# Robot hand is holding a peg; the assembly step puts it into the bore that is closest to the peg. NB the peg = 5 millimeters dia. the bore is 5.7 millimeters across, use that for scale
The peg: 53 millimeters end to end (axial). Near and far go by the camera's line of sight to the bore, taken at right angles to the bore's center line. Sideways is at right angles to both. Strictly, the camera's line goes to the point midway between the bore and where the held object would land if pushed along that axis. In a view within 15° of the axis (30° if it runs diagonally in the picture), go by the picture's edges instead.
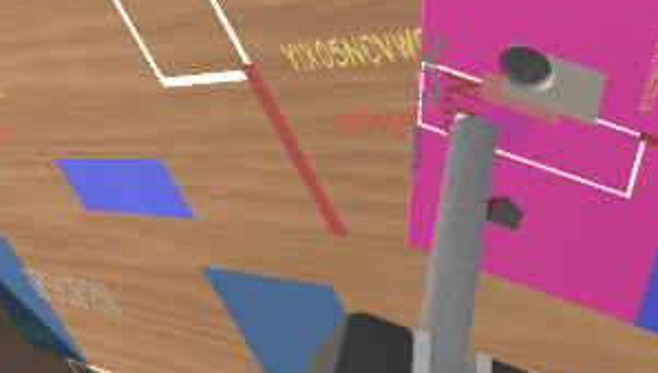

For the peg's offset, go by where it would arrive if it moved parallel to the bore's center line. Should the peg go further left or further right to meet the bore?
right
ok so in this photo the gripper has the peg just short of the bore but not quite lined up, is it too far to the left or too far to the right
too far to the left
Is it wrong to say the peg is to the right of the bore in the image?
Yes
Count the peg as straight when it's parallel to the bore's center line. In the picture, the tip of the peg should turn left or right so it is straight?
right
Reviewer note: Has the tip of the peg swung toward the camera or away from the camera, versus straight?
The tip has swung 4° toward the camera.
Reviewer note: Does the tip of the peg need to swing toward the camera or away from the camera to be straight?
The tip needs to swing 4° away from the camera.
